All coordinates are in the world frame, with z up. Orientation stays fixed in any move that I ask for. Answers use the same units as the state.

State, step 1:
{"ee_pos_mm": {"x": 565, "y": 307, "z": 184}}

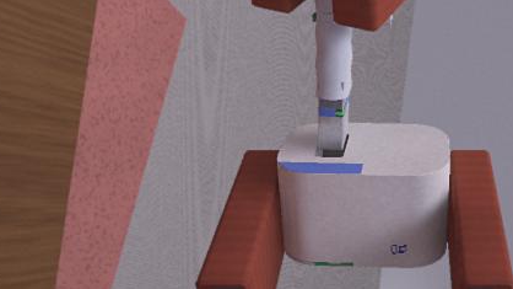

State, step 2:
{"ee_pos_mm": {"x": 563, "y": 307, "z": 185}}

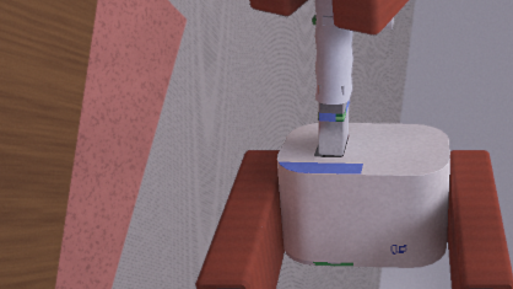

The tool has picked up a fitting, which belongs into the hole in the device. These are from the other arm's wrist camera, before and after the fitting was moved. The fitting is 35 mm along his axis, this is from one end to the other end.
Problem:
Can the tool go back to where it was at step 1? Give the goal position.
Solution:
{"x": 565, "y": 307, "z": 184}
